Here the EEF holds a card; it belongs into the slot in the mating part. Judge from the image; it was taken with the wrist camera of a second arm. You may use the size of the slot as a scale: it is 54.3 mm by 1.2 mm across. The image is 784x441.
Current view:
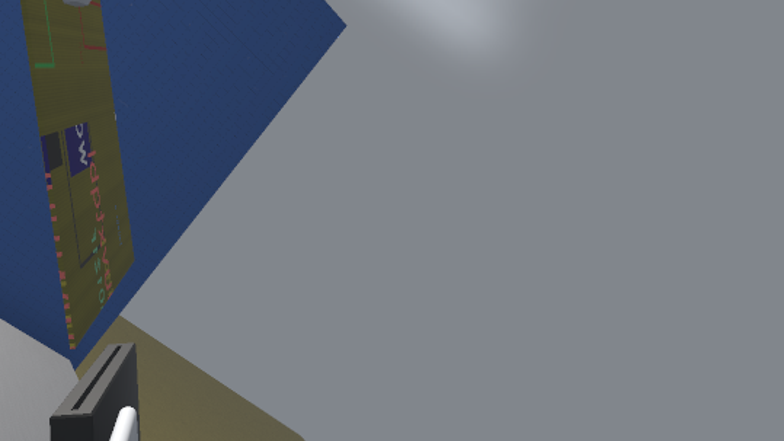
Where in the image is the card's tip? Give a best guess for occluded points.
(108, 297)
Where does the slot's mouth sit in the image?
(101, 371)
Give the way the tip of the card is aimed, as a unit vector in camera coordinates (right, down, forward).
[0.11, 0.99, 0.10]
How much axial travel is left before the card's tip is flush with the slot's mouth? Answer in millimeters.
15.4 mm
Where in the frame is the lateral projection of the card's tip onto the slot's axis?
(98, 296)
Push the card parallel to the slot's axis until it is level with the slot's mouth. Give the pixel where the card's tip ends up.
(111, 373)
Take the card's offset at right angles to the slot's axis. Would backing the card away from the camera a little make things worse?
No
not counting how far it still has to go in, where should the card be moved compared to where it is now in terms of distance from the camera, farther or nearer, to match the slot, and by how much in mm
farther, 2.7 mm
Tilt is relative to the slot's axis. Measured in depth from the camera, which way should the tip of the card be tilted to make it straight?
Toward the camera
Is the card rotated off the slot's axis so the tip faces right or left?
Right
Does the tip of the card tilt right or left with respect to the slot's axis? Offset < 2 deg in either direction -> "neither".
Right
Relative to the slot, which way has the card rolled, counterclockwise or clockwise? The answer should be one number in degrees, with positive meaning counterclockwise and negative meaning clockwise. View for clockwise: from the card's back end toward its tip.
-5
